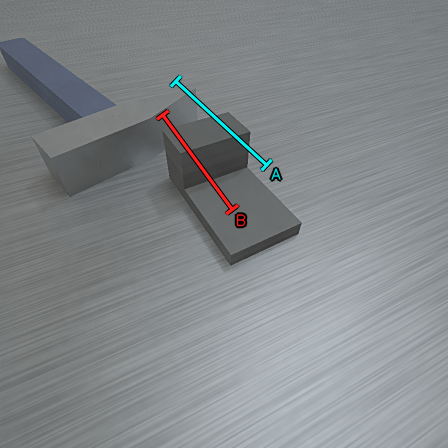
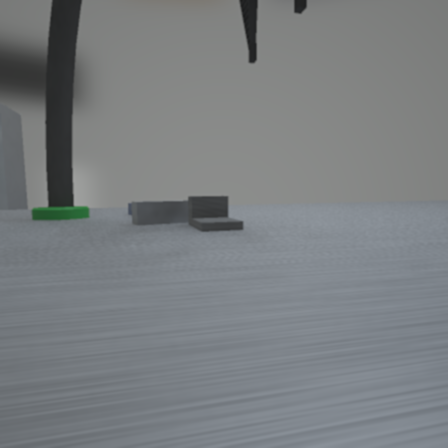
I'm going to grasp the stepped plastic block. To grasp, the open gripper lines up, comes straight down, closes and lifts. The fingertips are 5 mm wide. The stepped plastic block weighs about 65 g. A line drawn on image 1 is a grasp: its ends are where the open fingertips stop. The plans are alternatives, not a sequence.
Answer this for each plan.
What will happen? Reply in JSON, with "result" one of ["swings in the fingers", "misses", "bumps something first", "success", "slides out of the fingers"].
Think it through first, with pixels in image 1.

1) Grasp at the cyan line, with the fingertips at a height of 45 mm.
Open fingertips: (175, 81) and (266, 165)
Way in: clear.
Between the pads: nothing. They close 8 mm short of it.
Answer: {"result": "misses"}

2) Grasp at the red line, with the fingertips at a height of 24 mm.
Open fingertips: (162, 115) and (232, 209)
Way in: a finger hits the hammer at (165, 104).
Answer: {"result": "bumps something first"}
